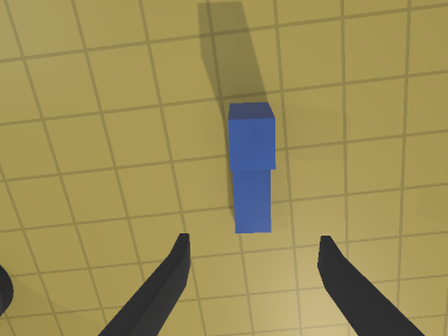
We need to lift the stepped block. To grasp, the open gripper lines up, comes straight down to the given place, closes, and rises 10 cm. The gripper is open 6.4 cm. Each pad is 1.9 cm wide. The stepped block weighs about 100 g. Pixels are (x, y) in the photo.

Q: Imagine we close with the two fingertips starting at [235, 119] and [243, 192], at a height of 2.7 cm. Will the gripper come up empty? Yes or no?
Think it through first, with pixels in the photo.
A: Way in: a finger hits the stepped block at [248, 127].
Answer: Yes
